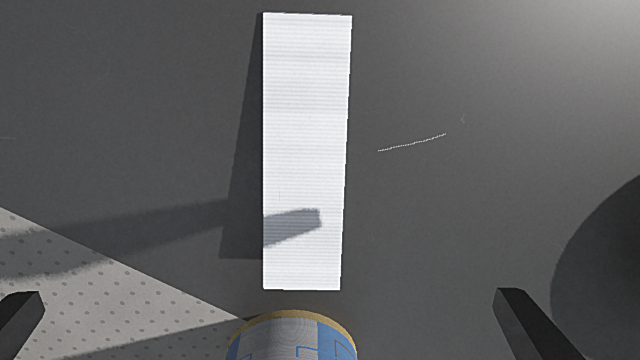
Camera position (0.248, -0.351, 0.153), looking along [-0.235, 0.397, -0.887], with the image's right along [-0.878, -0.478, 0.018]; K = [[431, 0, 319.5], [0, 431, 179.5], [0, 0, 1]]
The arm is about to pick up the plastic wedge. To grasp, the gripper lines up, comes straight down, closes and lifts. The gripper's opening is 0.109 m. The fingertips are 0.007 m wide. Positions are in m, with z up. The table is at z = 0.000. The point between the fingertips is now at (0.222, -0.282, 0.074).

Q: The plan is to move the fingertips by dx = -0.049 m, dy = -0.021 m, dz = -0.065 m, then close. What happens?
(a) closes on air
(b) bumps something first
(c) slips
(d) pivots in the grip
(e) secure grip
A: b

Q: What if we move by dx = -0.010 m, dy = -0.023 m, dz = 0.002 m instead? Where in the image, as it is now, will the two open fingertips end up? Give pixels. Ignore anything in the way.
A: (106, 252) and (597, 249)

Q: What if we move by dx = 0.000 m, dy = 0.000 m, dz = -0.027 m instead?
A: (93, 235) and (460, 233)

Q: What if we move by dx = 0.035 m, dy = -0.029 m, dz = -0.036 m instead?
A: (7, 86) and (411, 87)
